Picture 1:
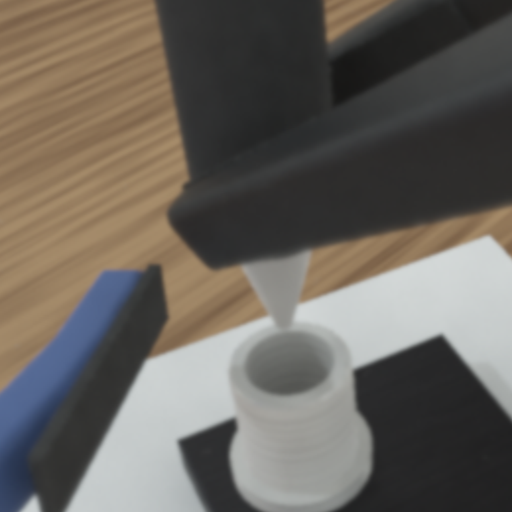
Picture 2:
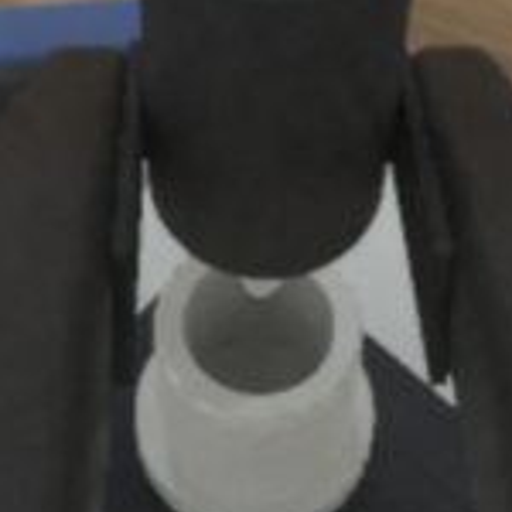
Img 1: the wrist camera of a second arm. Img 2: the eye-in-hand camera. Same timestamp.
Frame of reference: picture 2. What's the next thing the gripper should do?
It's lined up and straight, so slide it straight in.
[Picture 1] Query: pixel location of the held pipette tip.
(284, 323)
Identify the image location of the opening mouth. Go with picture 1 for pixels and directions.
(289, 361)
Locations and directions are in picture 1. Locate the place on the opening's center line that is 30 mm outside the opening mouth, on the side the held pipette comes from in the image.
(265, 184)
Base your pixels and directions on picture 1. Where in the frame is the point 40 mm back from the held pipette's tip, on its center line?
(247, 51)
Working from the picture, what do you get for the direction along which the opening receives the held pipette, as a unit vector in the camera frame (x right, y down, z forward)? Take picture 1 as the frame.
[-0.01, 0.75, 0.66]
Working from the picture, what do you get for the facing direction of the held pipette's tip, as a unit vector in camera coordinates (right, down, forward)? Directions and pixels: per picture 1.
[-0.01, 0.75, 0.66]
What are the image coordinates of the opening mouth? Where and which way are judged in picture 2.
(258, 323)
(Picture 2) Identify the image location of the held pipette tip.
(260, 283)
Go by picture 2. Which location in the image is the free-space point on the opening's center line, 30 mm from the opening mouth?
(267, 140)
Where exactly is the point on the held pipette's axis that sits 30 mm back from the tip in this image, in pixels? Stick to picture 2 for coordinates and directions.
(270, 87)
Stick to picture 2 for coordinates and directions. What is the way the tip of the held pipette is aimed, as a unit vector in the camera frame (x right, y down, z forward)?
[0.00, 0.57, 0.82]
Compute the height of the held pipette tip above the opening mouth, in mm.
7 mm
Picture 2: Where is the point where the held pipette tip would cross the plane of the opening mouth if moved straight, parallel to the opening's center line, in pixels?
(258, 322)
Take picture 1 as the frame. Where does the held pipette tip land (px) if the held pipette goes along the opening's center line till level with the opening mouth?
(289, 361)
